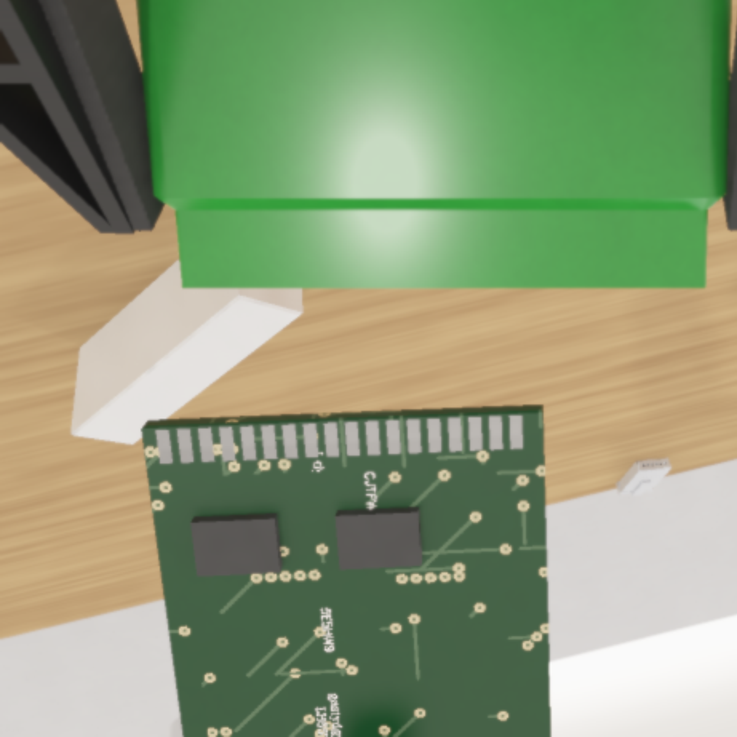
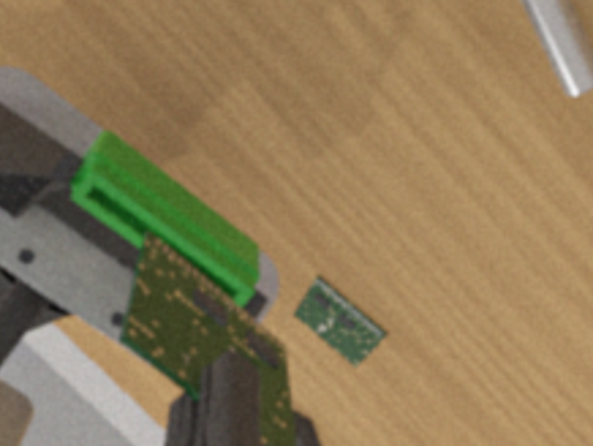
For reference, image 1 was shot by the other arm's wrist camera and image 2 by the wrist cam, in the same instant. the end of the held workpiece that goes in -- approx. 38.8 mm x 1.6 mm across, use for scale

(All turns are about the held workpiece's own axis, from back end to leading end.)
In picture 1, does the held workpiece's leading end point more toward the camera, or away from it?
Toward
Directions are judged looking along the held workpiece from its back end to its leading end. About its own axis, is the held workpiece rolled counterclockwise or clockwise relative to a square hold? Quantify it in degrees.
0°
